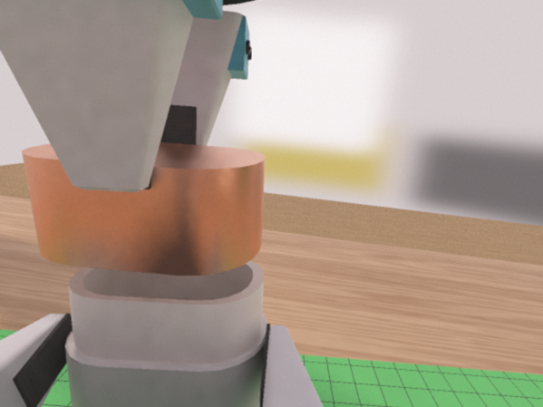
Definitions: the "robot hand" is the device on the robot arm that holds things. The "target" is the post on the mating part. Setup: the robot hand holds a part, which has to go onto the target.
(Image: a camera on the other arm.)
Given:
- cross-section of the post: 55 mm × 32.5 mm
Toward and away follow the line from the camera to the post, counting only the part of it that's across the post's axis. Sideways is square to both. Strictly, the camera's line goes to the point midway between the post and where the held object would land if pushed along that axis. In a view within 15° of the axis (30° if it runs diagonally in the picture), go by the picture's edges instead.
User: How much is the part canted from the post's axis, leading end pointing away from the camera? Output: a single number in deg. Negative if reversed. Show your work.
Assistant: If it were straight, the part would be seen about 70° from end-on
It's seen about 67° from end-on
Its rear end leans 70 - 67 = 3° toward the camera, so its leading end points away from the camera
So: 3

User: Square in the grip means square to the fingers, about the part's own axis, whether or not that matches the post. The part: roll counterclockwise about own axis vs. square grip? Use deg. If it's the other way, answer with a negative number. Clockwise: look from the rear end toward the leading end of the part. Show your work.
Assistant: Across its leading end, its midline runs from x=61, y=231 to x=260, y=248
Square in the fingers, that would run from x=52, y=235 to x=261, y=243
So it's rolled about 7° clockwise
So: -7

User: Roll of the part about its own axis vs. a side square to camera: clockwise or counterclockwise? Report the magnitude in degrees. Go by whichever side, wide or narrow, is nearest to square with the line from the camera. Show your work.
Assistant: Across its leading end, its midline runs from x=61, y=231 to x=260, y=248
Square to the camera, that would run from x=32, y=252 to x=257, y=230
So it's rolled about 27° clockwise
So: 27° clockwise

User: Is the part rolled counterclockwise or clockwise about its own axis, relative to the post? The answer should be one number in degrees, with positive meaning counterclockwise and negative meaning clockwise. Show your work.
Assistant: Across its leading end, its midline runs from x=61, y=231 to x=260, y=248
Matched to the post, that would run from x=55, y=234 to x=261, y=245
So it's rolled about 4° clockwise
So: -4

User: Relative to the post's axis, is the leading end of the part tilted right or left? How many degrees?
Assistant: 1° right
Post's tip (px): x=172, y=273
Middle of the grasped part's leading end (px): x=159, y=239
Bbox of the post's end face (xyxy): [68, 251, 263, 304]
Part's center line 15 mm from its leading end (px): x=155, y=190
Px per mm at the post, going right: 3.5
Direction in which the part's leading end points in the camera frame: [-0.06, 0.96, 0.28]
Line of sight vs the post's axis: 65°
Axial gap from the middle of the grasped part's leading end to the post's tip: 11.1 mm
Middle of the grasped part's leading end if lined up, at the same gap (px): x=172, y=239
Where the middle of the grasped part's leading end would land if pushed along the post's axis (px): x=160, y=274
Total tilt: 4°
